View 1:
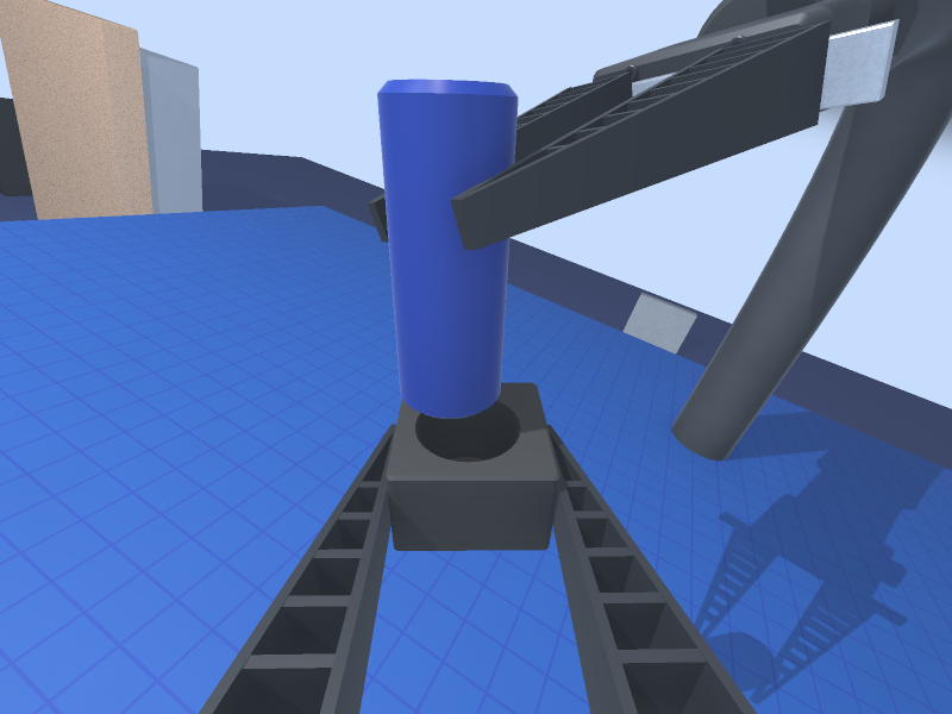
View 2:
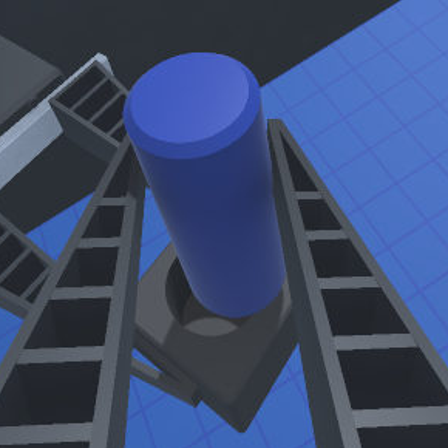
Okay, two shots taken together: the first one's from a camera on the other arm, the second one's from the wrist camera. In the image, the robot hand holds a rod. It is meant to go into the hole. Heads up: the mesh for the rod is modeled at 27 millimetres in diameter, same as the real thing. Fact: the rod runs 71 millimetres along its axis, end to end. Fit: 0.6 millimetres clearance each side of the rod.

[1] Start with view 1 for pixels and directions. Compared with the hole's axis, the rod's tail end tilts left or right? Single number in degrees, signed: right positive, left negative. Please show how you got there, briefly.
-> Tip at (450, 392)
50 mm back along its center line: (449, 200)
If it were straight, that would be at (449, 200)
The difference has a component of 0.3 px right
At about 4.66 px/mm, that's 0.3 / 4.66 = 0.1 mm
Its tail end leans asin(0.1 / 50) = 0° that way
So: 0
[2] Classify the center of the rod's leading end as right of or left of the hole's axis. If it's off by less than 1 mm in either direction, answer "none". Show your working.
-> Tip at (450, 392), hole at (468, 424)
Gap along the axis ≈ 6.4 mm
Pushed straight in, it lands at (450, 411)
Its miss has a component of 17.2 px left
Scale that way ≈ 3.65 px/mm
Offset = 17.2 / 3.65 = 4.7 mm
So: left
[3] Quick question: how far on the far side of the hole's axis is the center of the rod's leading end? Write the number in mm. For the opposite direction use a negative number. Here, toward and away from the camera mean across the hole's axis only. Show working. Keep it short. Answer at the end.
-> View 1: tip at (450, 392), hole at (468, 424)
View 2: tip at (237, 269), hole at (214, 282)
Let g be the gap along the axis, d the offset away from view 1's camera, and s the offset to the right in view 1
s ≈ -4.7 mm
In view 1 it looks 8.5 mm out along the axis: 0.78 g + 0.63 d + 0.02 s = 8.5
In view 2 it looks 0.9 mm out along the axis: 0.44 g - 0.74 d - 0.5 s = 0.9
Solving: g = 6.4 mm, d = 5.7 mm
So: 5.7
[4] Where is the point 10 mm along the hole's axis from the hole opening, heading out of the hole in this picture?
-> (468, 394)
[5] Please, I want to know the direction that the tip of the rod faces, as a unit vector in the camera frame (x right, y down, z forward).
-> [-0.02, 0.87, 0.50]
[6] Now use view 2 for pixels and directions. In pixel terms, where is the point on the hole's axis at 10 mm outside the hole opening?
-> (208, 265)
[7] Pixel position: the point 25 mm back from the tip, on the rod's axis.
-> (224, 221)
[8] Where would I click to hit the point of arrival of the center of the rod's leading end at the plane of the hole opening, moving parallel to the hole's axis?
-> (240, 279)
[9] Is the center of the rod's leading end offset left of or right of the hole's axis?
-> right
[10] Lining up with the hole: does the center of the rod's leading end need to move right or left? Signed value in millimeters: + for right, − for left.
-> -7.2
